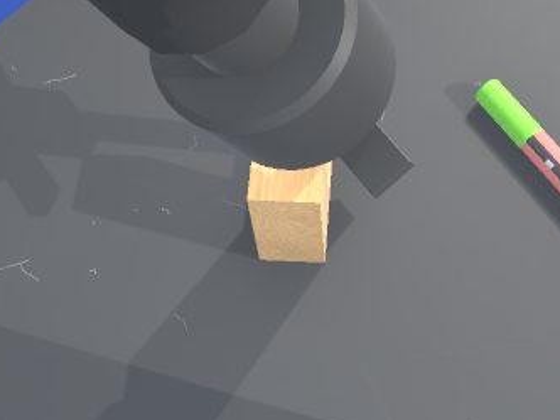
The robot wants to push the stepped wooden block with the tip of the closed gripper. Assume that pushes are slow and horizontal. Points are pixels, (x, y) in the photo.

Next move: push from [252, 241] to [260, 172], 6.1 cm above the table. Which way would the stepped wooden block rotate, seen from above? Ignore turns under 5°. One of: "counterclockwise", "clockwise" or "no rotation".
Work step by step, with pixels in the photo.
In the photo, it goes mostly up.
The center of mass is at [293, 193]. Projected to the push's height, it's at [289, 162].
The push's line passes left of the center of mass.
Pushing up, left of the center of mass, turns it clockwise.
Answer: clockwise
